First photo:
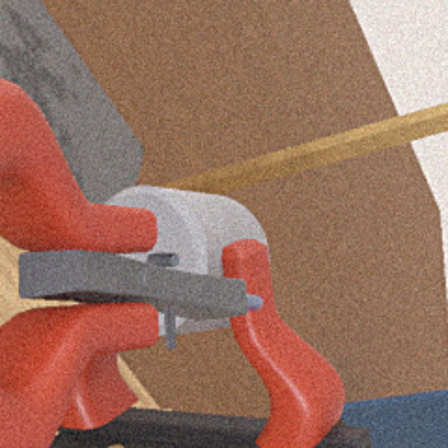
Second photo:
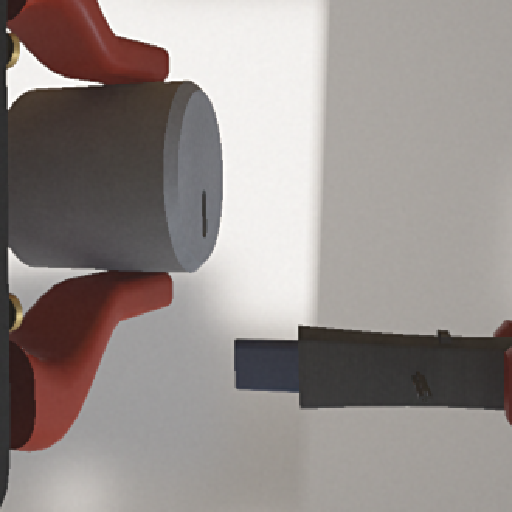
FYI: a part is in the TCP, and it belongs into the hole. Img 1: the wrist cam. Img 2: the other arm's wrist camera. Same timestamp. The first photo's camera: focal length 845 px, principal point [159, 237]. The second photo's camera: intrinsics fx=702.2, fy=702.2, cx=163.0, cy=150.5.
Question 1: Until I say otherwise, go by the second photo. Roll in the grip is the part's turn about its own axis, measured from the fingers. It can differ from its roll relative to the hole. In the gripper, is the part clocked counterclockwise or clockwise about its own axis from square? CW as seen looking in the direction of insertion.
counterclockwise
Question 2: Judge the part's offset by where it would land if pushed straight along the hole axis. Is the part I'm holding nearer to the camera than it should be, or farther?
It's nearer than it should be.
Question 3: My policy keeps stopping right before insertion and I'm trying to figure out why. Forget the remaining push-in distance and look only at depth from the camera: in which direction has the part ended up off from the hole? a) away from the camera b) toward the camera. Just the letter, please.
b
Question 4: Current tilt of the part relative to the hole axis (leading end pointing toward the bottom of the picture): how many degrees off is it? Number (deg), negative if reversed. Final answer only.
1
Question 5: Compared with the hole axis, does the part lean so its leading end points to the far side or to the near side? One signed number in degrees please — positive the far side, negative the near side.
-7
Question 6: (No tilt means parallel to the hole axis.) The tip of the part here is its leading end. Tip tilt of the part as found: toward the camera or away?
As found, the tip is tilted 7° toward the camera.
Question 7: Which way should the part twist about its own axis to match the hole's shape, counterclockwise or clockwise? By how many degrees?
7° clockwise
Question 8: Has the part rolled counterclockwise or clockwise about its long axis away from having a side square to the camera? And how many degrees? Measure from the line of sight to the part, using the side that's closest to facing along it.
22° counterclockwise
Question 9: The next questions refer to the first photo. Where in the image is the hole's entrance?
[162, 260]
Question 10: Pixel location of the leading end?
[244, 304]
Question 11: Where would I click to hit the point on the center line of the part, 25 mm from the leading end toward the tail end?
[181, 293]
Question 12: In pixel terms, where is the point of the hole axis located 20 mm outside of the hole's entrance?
[111, 260]
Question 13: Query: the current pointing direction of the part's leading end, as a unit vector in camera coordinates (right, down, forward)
[0.55, 0.15, 0.82]
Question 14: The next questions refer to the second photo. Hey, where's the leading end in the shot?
[235, 364]
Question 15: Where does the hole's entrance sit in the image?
[204, 214]
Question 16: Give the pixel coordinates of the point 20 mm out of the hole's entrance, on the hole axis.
[311, 214]
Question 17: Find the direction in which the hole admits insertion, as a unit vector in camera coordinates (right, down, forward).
[-0.95, 0.02, 0.32]
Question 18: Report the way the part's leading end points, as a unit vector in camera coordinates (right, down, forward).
[-0.98, 0.03, 0.20]
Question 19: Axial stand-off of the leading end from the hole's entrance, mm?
7.8 mm
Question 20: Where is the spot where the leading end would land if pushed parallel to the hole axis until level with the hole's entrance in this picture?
[191, 360]
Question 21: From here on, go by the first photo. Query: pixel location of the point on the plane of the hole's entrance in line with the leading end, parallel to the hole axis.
[260, 303]
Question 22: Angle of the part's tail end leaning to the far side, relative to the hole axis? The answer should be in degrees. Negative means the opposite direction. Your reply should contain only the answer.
0
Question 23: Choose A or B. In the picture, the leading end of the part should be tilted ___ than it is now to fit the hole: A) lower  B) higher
B
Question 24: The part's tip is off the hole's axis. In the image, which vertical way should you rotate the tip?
Up
